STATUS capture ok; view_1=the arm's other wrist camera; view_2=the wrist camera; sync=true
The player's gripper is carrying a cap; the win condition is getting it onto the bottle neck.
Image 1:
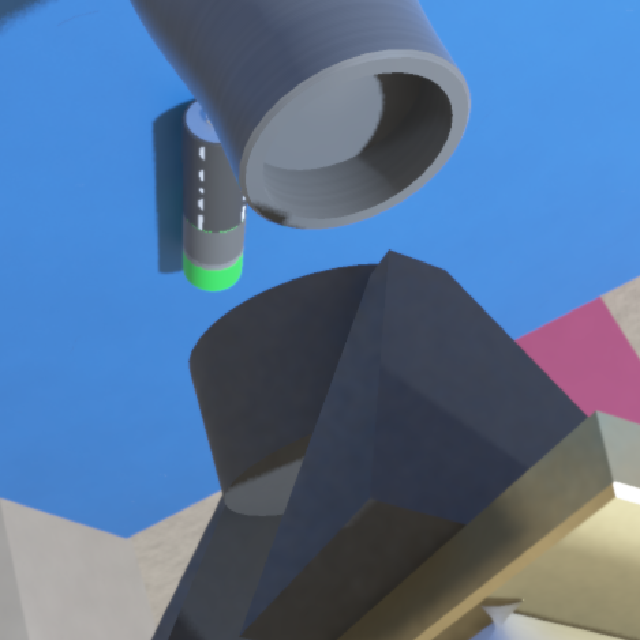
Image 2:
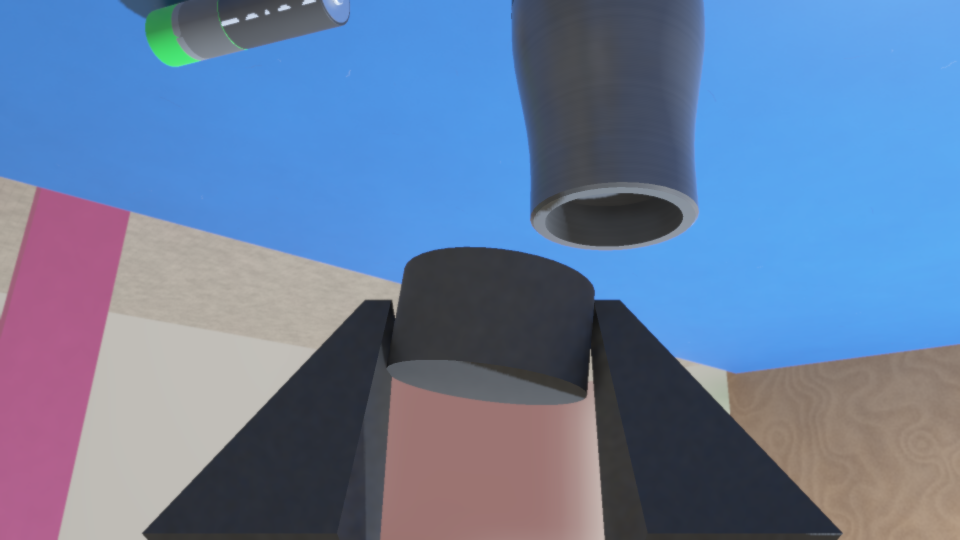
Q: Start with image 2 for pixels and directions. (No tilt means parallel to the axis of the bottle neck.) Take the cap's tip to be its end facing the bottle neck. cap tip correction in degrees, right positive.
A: -5.5

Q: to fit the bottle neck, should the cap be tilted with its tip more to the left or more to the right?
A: left

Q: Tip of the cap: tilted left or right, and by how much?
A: Right by 5.5°

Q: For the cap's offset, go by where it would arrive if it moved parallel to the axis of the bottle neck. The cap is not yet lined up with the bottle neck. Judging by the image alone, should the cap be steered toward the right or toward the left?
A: Toward the right

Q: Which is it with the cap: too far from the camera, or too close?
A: Too close to the camera, 3 mm.

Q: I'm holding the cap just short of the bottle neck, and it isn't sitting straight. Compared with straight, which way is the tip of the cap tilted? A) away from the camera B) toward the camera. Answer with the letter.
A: A

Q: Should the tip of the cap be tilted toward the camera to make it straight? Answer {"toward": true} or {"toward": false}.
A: {"toward": true}

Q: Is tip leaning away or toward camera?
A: away
